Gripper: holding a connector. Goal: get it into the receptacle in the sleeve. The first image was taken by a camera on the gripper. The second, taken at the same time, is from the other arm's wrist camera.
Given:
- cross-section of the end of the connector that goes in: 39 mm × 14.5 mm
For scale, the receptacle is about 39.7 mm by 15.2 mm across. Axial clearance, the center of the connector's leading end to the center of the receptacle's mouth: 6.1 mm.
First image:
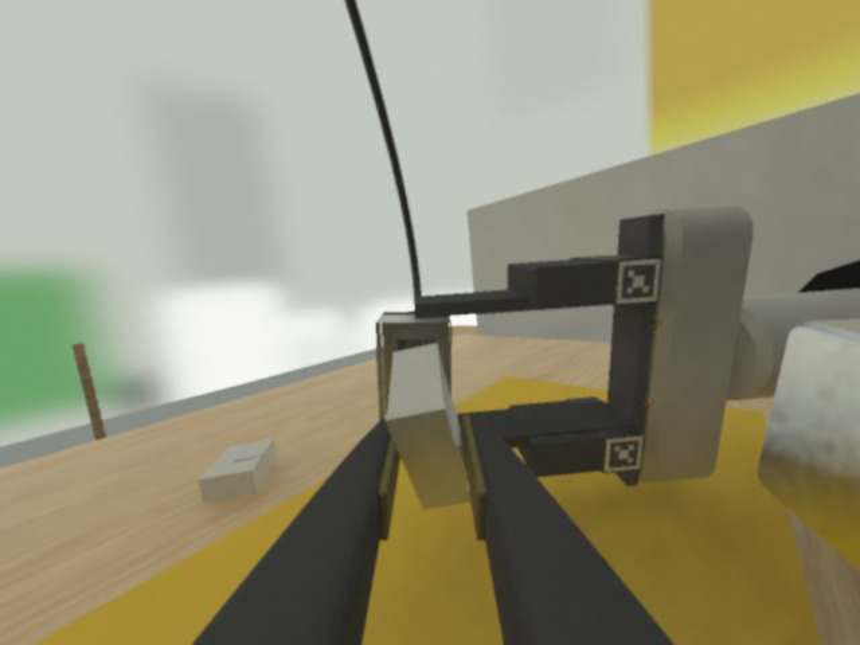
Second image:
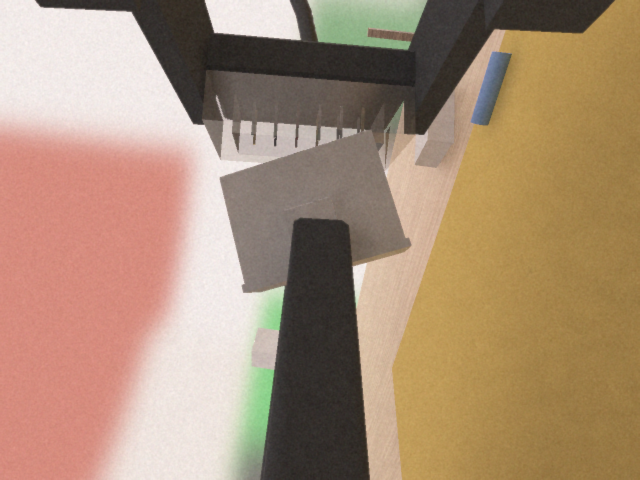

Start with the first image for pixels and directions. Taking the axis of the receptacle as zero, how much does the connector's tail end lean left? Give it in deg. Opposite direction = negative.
-4
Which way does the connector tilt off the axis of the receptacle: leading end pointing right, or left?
Left
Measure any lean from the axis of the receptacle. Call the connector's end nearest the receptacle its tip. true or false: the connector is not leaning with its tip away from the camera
true
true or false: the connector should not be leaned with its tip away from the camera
false
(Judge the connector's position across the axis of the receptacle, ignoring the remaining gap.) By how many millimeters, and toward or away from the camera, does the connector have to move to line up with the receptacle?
2.8 mm away from the camera.
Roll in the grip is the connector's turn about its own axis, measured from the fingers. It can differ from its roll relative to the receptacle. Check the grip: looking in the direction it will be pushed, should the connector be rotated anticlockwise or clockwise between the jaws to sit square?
It should be rotated clockwise between the jaws.
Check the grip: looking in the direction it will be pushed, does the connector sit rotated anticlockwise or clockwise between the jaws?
It sits rotated anticlockwise between the jaws.
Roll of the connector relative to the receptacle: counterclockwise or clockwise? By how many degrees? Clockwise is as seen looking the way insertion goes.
Counterclockwise, 13 deg
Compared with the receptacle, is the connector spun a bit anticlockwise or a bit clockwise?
anticlockwise
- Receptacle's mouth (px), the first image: x=414, y=389
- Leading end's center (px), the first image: x=428, y=391
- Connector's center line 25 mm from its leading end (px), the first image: x=431, y=451
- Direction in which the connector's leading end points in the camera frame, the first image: [-0.04, -0.50, 0.86]
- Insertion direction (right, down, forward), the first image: [0.01, -0.22, 0.98]
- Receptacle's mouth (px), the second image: x=306, y=149
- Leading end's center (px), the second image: x=298, y=162
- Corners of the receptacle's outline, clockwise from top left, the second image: x=231, y=132, x=383, y=143, x=370, y=163, x=238, y=154
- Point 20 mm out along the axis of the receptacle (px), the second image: x=303, y=219
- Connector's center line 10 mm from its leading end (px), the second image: x=308, y=198
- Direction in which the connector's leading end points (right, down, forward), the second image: [-0.26, -0.95, 0.16]
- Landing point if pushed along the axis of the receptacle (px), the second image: x=299, y=140
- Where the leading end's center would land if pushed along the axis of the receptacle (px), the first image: x=428, y=384
